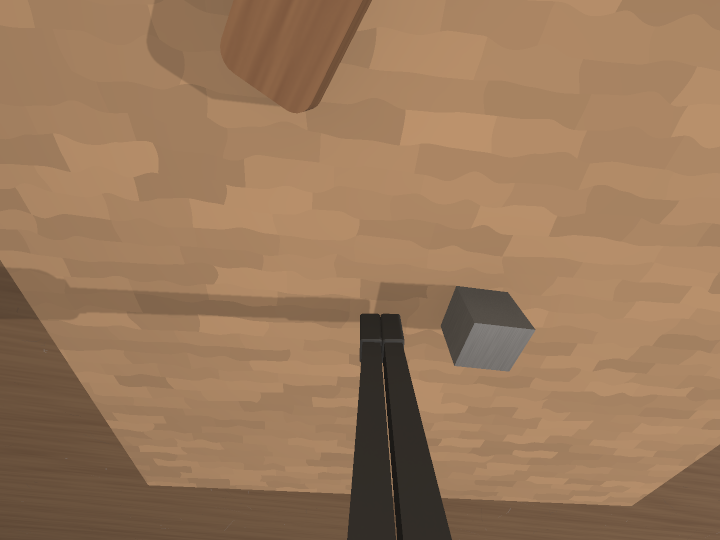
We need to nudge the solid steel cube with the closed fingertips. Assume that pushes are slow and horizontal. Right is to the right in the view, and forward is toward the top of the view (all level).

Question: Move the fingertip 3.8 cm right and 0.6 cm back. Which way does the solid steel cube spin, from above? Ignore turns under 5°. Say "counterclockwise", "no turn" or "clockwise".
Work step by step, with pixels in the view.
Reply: The push goes from [379, 325] to [455, 334].
In the view, it goes mostly right.
The center of mass is at [482, 327]. Projected to the push's height, it's at [479, 322].
The push's line passes below the center of mass.
Pushing right, below the center of mass, turns it counterclockwise.
Answer: counterclockwise
